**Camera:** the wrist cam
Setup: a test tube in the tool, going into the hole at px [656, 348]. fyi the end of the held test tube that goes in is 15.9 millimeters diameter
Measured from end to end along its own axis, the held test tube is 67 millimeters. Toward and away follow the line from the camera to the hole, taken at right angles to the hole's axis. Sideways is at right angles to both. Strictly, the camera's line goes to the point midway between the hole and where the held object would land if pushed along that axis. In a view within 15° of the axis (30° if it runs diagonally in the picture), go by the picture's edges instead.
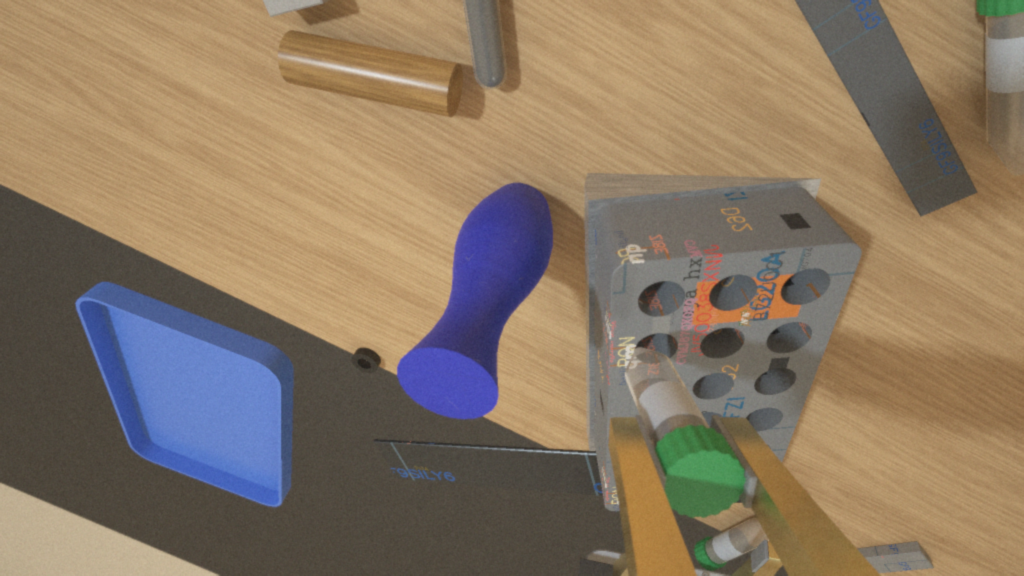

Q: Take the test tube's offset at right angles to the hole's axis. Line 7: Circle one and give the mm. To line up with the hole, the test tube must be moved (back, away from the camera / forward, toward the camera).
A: Back, away from the camera, 12.7 mm
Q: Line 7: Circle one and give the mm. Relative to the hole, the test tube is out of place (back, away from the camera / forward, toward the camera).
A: Forward, toward the camera, 12.7 mm
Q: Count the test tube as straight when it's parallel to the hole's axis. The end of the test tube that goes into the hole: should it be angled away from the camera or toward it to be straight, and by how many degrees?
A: Toward the camera, 18°
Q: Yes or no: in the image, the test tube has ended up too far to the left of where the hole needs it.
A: Yes
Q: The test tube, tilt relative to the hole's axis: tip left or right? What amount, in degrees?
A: left, 5°
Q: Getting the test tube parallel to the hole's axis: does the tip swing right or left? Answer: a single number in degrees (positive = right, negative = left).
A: 5
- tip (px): x=639, y=352
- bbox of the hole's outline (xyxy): [634, 333, 678, 363]
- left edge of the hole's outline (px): x=634, y=354
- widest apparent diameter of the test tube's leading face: 11 px
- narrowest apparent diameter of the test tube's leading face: 10 px
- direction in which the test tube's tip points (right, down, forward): [0.00, -0.34, 0.94]
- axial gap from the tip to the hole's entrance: 11.0 mm
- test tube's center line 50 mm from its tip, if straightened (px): x=677, y=481
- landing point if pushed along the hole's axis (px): x=633, y=330
